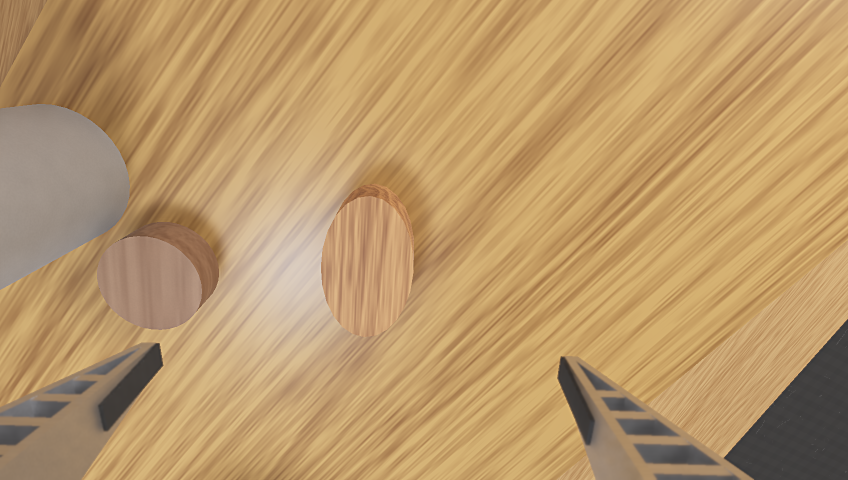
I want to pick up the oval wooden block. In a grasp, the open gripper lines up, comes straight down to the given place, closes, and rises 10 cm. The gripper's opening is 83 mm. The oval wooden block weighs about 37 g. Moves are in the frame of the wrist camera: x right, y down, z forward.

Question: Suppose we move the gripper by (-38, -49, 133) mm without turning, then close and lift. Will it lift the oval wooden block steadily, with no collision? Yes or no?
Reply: No

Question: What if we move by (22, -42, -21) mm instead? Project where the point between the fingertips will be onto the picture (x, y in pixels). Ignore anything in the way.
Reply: (480, 141)

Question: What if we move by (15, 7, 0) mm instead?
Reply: (433, 394)
